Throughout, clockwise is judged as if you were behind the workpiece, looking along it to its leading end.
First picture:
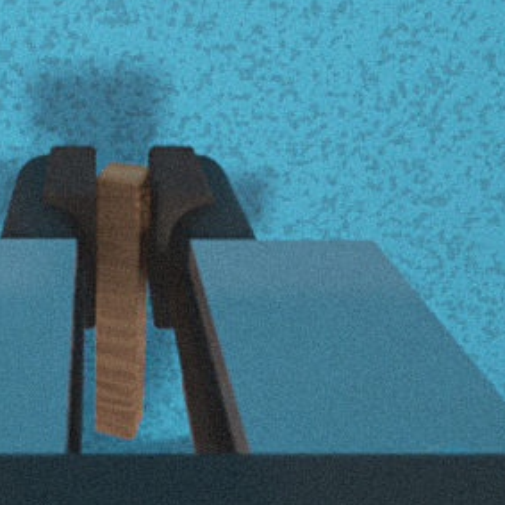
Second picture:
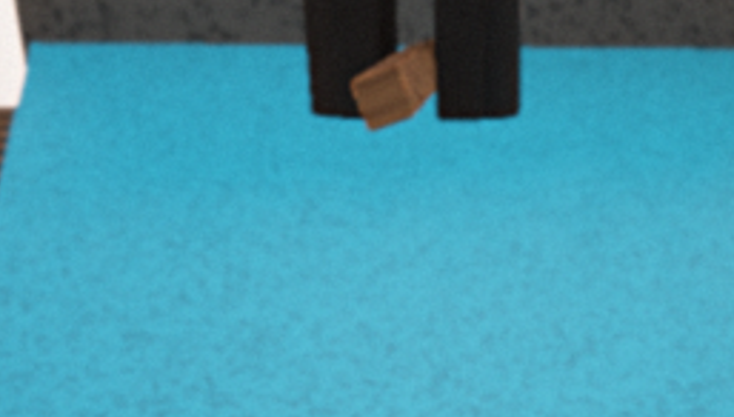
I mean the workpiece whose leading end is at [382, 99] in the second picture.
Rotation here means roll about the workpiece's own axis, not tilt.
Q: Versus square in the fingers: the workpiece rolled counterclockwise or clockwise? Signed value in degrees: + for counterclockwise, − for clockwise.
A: -19
